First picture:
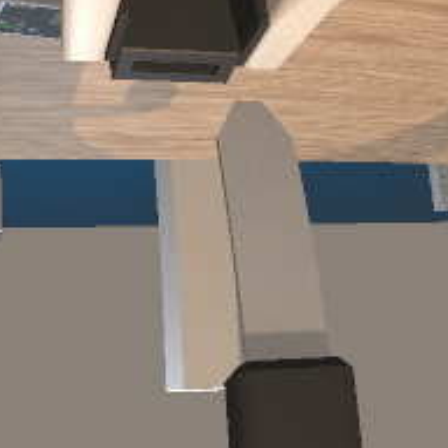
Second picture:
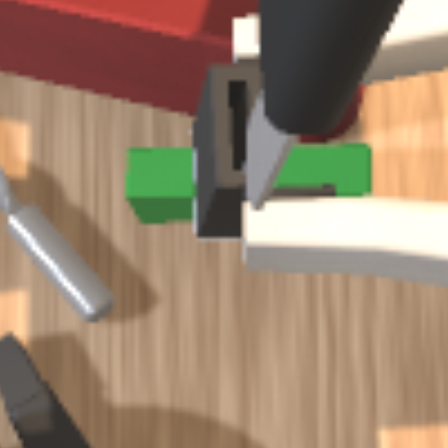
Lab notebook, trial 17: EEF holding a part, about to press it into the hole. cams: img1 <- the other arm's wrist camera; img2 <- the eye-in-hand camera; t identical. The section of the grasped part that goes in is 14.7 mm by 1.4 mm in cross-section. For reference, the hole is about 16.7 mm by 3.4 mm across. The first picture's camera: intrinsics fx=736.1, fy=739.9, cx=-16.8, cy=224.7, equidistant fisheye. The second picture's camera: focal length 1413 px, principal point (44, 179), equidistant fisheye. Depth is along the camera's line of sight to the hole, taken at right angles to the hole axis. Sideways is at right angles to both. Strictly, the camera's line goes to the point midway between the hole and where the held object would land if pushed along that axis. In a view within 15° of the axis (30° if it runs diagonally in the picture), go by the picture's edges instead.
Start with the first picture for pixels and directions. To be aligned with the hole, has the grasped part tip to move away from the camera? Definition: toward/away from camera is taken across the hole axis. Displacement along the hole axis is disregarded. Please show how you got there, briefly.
The first picture: tip at (247, 101), hole at (176, 67)
The second picture: tip at (248, 183), hole at (240, 124)
Let g be the gap along the axis, d the offset away from the first picture's camera, and s the offset to the right in the first picture
s ≈ 12.1 mm
In the first picture it looks 8.0 mm out along the axis: 0.82 g + 0.57 d - 0.03 s = 8.0
In the second picture it looks -8.7 mm out along the axis: 0.38 g - 0.63 d - 0.68 s = -8.7
Solving: g = 6.8 mm, d = 4.9 mm
=> no

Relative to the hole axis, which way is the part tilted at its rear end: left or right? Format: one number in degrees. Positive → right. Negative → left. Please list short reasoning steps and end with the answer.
Tip at (247, 101)
50 mm back along its center line: (289, 372)
If it were straight, that would be at (289, 372)
The difference has a component of 0.0 px right
At about 6.17 px/mm, that's 0.0 / 6.17 = 0.0 mm
Its rear end leans asin(0.0 / 50) = 0° that way
=> 0
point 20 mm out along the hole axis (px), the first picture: (190, 163)
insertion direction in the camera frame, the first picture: [0.01, -0.91, 0.40]
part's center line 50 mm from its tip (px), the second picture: (298, 63)
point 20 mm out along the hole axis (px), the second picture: (256, 79)
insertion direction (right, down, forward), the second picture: [0.00, 0.32, 0.95]
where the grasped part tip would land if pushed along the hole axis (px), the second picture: (242, 195)
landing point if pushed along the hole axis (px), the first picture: (241, 71)

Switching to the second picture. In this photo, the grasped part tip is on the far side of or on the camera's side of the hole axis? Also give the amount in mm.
camera's side, 12.1 mm
